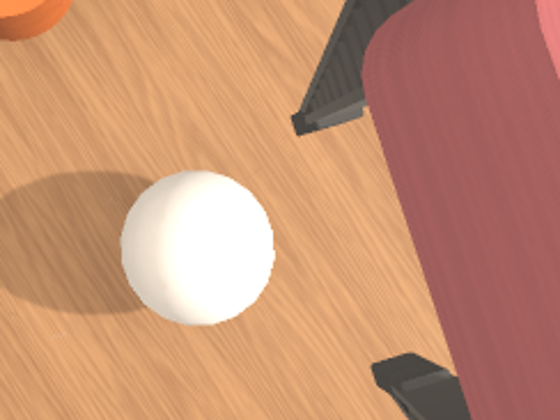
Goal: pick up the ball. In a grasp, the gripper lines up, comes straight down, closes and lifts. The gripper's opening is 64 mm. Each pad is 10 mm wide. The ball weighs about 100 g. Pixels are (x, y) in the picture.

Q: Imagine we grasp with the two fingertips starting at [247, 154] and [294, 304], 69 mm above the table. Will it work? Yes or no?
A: No
